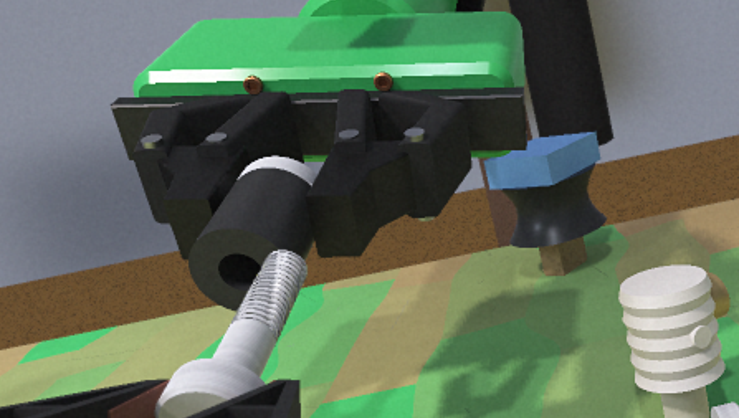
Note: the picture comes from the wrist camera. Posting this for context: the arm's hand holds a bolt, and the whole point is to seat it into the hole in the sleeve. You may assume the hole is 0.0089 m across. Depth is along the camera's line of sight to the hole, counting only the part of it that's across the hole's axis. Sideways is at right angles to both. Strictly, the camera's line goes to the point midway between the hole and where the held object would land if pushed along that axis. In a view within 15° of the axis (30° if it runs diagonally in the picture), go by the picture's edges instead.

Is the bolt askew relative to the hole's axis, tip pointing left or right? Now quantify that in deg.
0 degrees
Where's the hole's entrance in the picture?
[241, 272]
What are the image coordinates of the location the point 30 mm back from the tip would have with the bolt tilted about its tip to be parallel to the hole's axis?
[232, 376]
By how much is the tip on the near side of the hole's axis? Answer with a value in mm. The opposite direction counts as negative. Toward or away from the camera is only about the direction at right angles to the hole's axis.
15.1
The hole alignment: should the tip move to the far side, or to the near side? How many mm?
far side, 15.1 mm
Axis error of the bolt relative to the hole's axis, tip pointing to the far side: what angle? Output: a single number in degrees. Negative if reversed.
0
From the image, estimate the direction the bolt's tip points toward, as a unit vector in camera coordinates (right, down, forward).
[0.01, -0.56, 0.83]
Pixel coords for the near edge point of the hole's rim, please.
[249, 256]
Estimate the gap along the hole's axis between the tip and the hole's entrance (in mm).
11.5 mm
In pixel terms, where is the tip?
[286, 267]
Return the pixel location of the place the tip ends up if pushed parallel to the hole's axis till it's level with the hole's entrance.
[303, 233]
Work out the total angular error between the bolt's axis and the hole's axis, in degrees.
0 degrees
